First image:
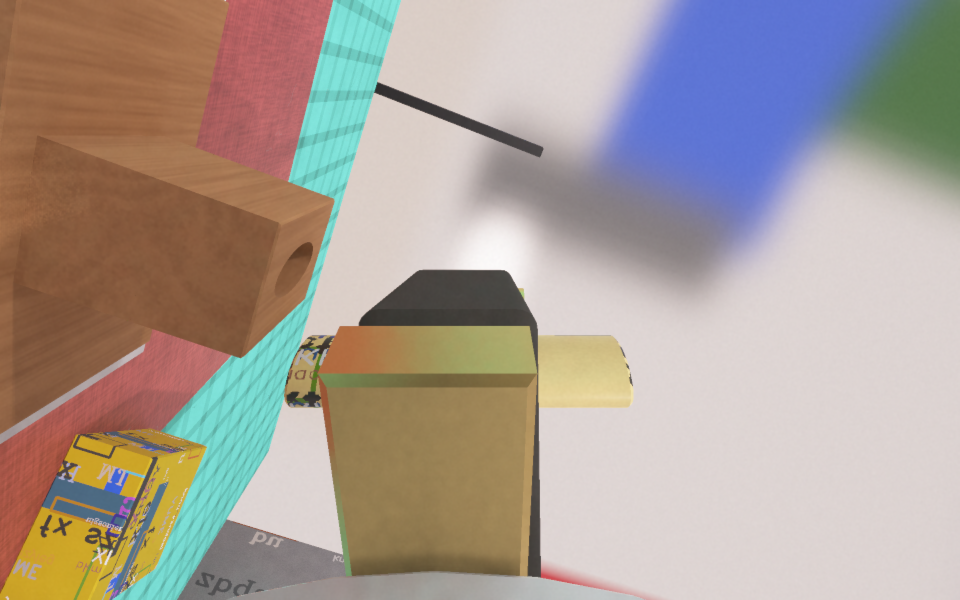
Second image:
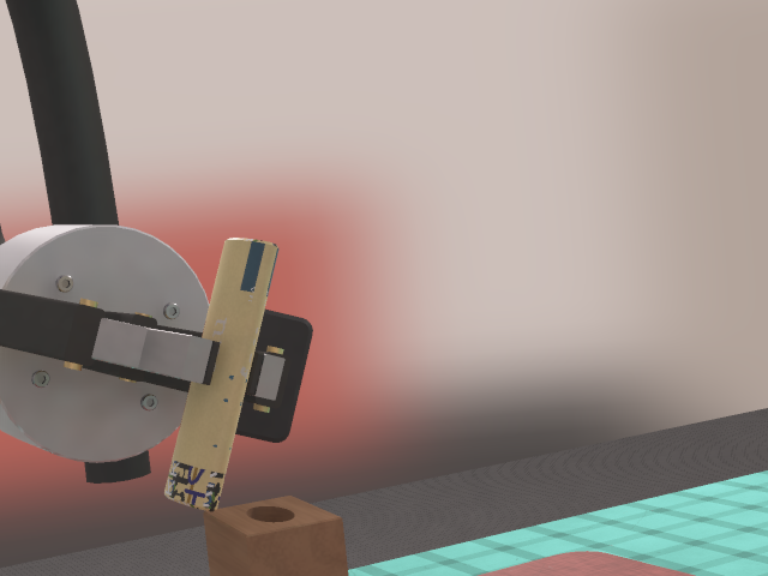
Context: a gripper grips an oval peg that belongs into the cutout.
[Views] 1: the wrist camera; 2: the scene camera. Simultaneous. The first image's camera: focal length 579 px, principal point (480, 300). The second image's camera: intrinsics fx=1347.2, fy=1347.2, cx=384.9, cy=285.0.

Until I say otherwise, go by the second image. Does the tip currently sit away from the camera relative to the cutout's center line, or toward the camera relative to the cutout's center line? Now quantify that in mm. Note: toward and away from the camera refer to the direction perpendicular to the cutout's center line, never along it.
6.3 mm toward

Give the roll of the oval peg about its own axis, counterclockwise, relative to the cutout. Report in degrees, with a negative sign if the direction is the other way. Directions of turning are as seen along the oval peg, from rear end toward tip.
+10

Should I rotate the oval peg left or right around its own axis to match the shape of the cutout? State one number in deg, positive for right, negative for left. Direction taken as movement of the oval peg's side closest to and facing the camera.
-10

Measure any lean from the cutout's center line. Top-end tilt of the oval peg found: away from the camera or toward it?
The top end is tilted 6° away from the camera.

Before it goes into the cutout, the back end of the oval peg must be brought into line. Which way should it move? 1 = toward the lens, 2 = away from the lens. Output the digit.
1

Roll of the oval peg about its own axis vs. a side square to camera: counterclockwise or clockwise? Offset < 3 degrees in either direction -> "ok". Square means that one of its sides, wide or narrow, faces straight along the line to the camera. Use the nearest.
counterclockwise

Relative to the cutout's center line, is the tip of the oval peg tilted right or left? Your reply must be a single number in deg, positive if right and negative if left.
-20

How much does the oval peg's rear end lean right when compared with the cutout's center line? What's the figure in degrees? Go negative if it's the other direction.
+20
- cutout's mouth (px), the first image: (295, 268)
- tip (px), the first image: (300, 369)
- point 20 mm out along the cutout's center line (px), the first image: (394, 303)
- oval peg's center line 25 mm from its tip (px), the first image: (423, 369)
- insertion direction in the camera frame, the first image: [-0.94, -0.34, -0.10]
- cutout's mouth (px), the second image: (270, 514)
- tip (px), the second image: (189, 503)
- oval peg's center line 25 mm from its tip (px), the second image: (213, 402)
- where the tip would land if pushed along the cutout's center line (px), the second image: (192, 529)
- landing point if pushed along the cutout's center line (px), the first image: (269, 359)

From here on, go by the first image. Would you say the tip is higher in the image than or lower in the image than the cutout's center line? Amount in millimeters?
18.3 mm lower

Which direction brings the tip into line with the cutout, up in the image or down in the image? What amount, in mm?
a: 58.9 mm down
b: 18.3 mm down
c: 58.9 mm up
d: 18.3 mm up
d
